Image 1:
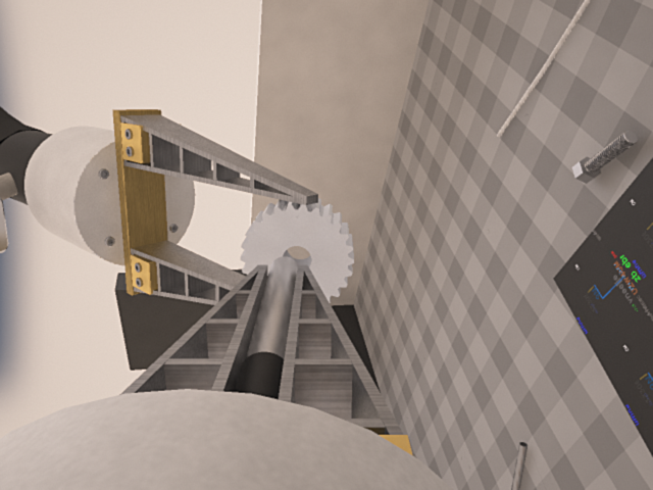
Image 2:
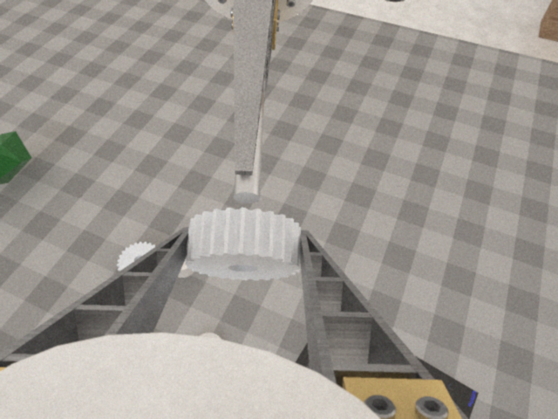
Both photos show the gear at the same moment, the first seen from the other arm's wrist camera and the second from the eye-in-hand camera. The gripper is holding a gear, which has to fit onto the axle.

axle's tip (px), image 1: (284, 270)
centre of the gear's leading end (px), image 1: (296, 260)
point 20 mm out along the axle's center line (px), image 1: (287, 252)
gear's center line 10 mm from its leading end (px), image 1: (299, 251)
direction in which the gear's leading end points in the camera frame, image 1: [-0.04, 0.30, -0.95]
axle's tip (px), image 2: (246, 198)
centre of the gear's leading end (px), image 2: (245, 227)
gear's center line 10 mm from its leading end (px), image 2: (243, 252)
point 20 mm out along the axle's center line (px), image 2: (244, 247)
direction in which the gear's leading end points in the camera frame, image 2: [0.03, -0.93, 0.36]
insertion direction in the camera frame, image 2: [0.03, -0.91, 0.40]
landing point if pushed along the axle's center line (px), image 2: (246, 202)
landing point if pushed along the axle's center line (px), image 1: (295, 270)

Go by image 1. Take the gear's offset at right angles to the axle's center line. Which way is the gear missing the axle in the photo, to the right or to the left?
It's missing it to the right.

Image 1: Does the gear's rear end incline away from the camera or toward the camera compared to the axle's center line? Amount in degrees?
1° toward

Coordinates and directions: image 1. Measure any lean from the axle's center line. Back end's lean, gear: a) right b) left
a

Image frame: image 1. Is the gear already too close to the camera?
Yes

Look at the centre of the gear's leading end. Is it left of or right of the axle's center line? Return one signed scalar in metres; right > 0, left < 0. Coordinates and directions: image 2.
0.000
